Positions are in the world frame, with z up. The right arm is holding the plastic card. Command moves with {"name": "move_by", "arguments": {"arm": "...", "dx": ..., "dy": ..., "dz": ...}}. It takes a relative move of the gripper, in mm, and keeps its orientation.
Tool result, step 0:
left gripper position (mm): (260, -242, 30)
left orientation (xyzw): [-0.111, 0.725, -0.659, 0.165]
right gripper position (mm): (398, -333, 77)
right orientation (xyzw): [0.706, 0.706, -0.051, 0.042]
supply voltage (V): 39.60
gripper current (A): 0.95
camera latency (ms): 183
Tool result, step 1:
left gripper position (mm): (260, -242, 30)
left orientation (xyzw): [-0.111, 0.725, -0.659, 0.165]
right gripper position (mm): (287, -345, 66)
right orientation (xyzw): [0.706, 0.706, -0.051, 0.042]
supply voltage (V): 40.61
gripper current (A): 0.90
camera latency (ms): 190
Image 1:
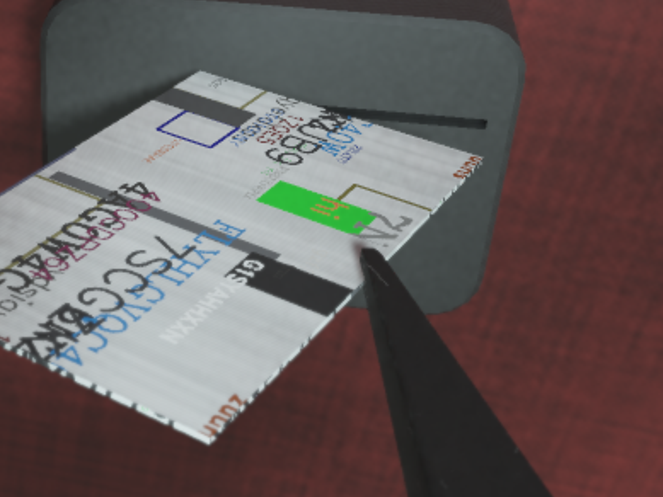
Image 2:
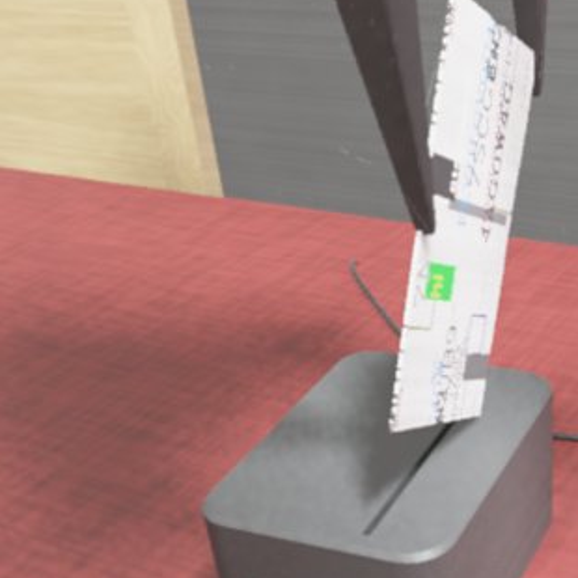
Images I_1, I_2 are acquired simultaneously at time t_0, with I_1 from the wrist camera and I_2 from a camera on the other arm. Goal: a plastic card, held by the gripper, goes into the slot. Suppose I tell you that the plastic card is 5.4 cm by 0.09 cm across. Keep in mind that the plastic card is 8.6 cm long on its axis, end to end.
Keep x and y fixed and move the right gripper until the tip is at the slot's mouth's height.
{"name": "move_by", "arguments": {"arm": "right", "dx": 0, "dy": 0, "dz": -14}}

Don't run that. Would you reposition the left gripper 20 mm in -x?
{"name": "move_by", "arguments": {"arm": "left", "dx": -20, "dy": 0, "dz": 0}}
